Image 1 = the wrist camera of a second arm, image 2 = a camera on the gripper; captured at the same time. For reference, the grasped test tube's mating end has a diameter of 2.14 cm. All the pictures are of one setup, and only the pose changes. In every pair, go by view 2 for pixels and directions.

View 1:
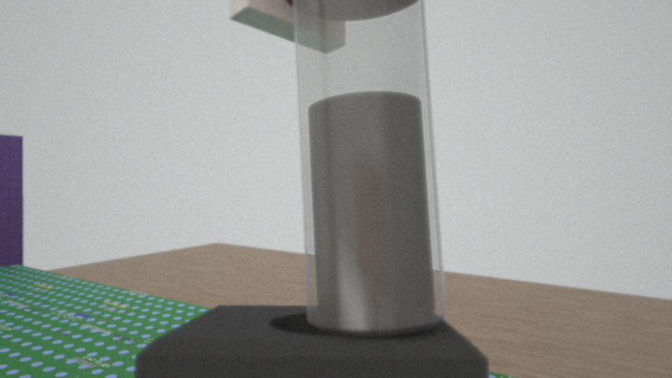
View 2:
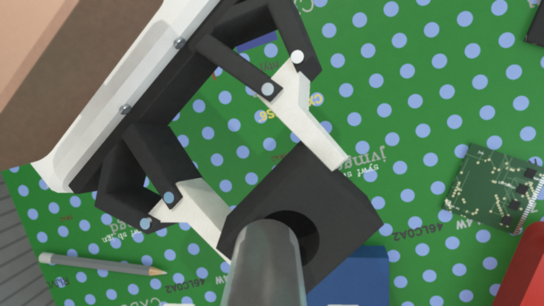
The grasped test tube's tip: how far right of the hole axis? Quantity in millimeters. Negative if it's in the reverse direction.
-6.5
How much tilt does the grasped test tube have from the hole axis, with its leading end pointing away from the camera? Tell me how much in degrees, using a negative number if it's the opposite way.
3

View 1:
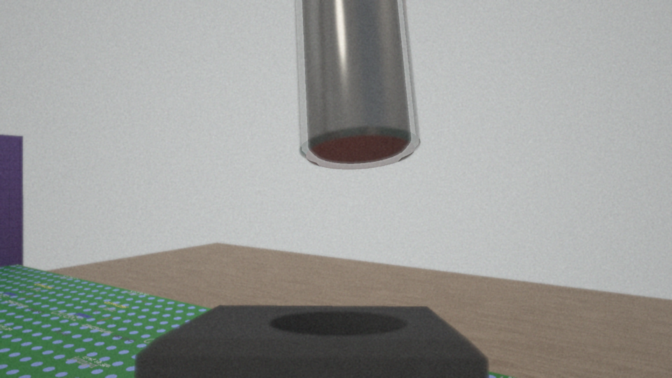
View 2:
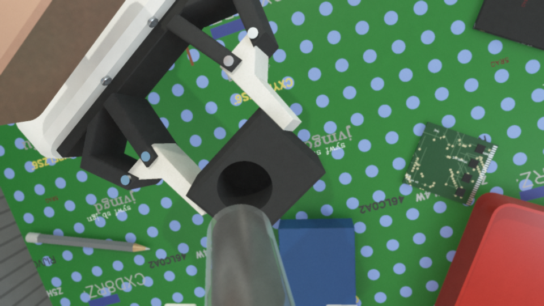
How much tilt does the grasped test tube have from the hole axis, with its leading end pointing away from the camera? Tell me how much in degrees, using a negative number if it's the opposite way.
-1

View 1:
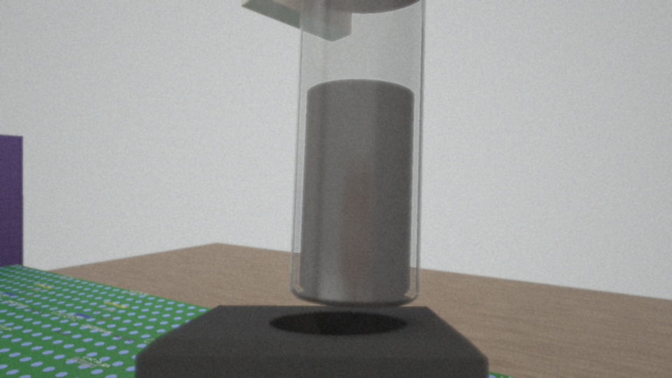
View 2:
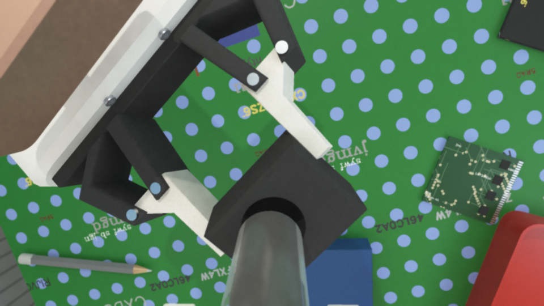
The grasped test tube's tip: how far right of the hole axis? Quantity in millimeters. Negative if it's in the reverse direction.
-1.3
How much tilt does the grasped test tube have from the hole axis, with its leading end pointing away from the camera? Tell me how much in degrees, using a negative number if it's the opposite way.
0

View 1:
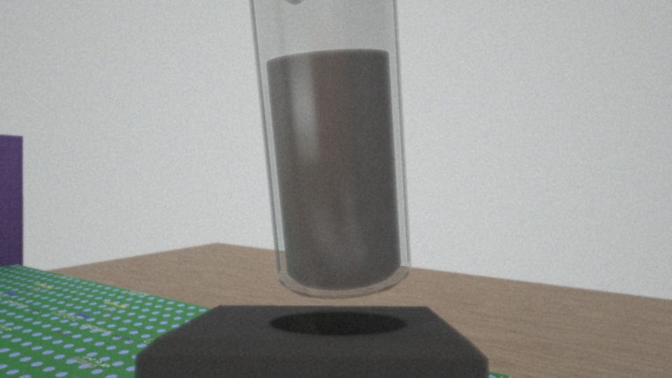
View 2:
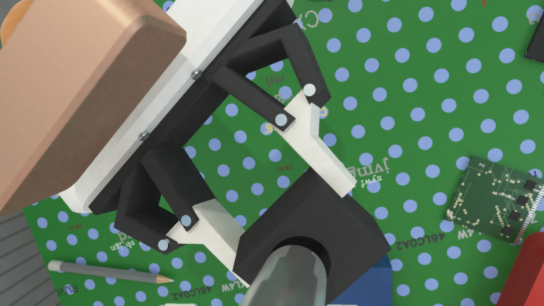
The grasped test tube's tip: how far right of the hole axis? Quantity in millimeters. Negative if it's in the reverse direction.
-1.9
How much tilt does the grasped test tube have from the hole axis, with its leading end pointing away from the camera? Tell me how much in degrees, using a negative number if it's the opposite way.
14

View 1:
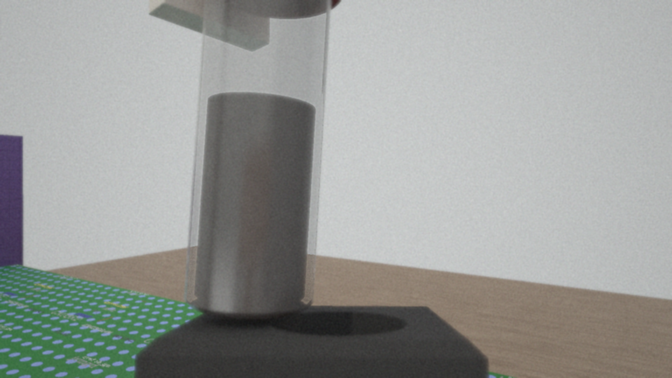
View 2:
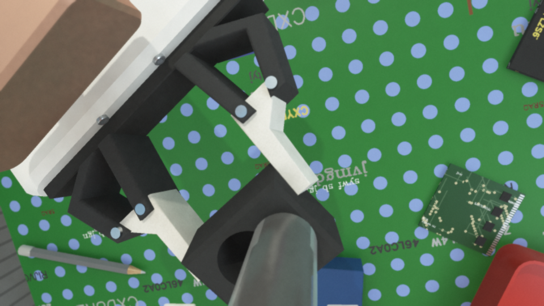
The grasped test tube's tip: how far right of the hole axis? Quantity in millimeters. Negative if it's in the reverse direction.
11.6
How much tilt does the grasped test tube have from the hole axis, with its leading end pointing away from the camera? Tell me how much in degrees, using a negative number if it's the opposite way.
0
